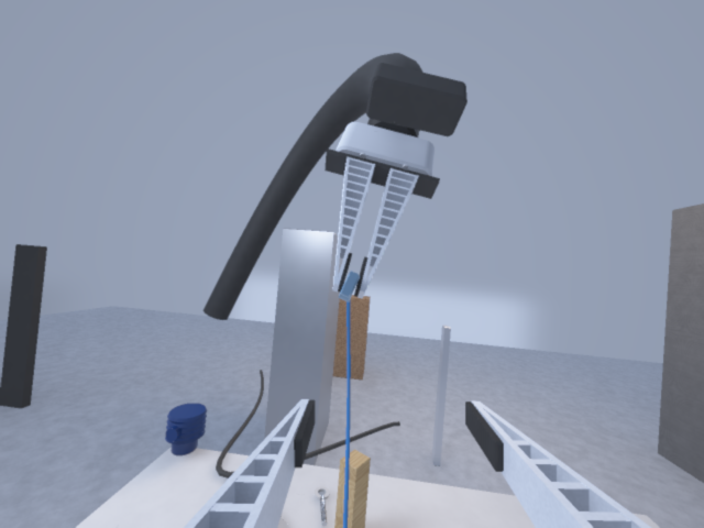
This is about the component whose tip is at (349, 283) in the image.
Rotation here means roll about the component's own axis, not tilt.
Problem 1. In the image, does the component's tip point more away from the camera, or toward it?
toward

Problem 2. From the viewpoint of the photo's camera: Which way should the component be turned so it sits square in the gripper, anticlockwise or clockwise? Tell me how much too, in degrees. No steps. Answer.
anticlockwise, 9°
